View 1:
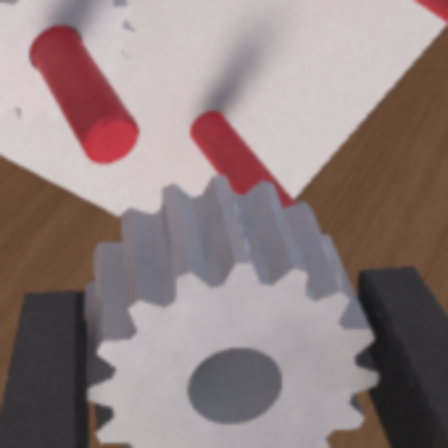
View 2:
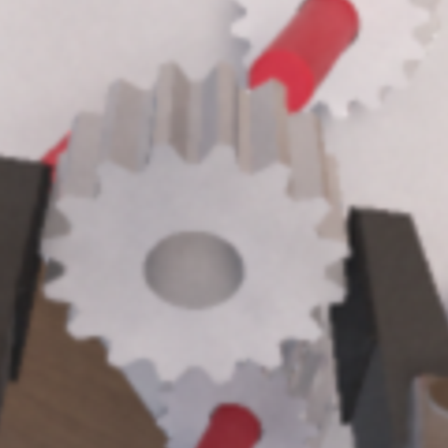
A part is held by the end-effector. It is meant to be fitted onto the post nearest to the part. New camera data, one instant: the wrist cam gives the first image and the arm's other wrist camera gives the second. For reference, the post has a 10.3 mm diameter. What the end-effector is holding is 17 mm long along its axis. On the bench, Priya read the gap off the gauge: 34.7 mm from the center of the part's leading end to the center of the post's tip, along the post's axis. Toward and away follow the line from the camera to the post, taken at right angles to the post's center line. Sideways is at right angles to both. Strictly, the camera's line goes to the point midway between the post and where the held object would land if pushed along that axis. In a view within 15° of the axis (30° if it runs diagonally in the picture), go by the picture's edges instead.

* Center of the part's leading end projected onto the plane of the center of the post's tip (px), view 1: [119, 137]
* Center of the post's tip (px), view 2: [279, 85]
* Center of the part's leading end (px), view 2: [197, 182]
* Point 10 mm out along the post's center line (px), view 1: [136, 179]
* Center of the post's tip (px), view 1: [113, 142]
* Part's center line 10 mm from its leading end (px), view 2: [195, 231]
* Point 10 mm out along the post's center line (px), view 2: [260, 108]
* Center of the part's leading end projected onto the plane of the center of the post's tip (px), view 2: [271, 88]
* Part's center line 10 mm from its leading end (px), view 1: [224, 339]
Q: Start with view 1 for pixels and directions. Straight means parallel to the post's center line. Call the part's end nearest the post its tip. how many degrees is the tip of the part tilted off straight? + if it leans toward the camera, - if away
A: -15°
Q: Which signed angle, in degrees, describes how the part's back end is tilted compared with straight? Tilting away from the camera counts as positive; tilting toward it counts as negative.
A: -15°
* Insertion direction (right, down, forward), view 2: [0.32, -0.38, 0.87]
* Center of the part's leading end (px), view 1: [212, 284]
